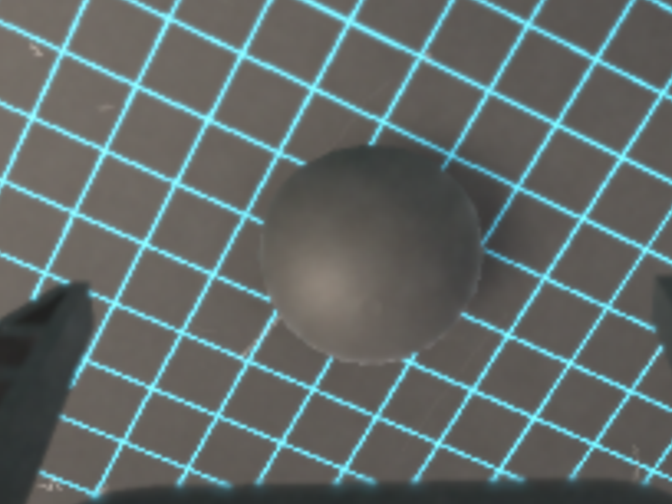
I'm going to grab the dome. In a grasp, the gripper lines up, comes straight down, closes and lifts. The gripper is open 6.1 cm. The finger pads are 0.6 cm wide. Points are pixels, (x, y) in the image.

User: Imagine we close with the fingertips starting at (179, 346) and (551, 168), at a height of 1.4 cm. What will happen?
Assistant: It slips out of the fingers as they lift.
